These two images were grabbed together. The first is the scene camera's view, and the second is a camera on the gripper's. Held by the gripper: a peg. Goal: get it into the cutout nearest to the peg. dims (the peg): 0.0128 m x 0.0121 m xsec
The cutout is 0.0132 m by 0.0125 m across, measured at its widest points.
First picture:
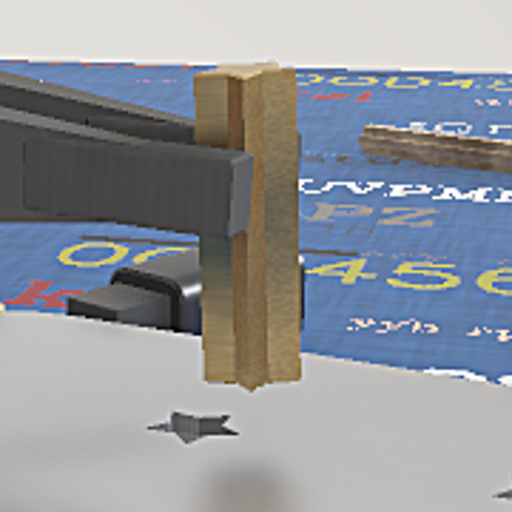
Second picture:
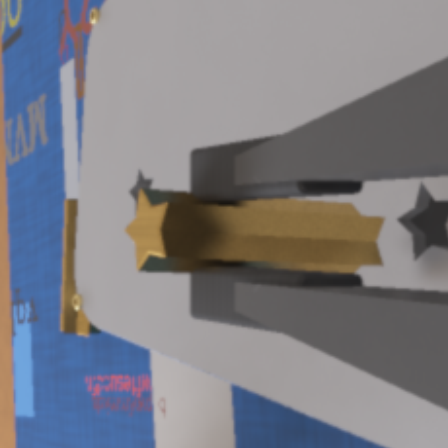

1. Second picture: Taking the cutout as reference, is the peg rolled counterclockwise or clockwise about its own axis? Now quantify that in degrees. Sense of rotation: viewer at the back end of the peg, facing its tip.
Counterclockwise, 5°
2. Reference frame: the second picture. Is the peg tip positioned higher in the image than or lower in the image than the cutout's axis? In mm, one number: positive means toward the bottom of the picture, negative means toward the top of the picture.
3.4
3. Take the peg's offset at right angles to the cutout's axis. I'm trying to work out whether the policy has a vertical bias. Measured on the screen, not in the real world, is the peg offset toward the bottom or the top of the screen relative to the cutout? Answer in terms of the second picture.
Bottom
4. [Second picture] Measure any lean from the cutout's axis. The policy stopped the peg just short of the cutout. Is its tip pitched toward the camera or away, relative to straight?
Its tip is pitched away from the camera.
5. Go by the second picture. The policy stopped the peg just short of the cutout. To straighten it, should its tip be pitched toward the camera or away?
Its tip should be pitched toward the camera.
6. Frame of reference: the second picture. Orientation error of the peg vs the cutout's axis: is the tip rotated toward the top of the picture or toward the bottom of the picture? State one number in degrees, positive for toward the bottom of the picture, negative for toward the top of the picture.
1
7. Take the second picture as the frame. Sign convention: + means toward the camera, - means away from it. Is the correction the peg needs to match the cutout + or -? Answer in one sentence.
The correction is +.
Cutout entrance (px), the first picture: (194, 426)
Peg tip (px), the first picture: (252, 377)
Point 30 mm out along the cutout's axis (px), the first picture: (199, 209)
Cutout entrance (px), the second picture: (427, 222)
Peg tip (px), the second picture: (361, 241)
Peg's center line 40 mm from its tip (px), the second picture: (151, 230)
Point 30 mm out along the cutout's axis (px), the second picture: (268, 217)
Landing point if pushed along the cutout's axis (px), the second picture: (395, 242)
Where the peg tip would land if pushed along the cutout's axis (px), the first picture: (251, 426)
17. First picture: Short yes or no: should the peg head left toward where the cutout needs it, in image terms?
Yes
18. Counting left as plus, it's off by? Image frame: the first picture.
-7.5 mm
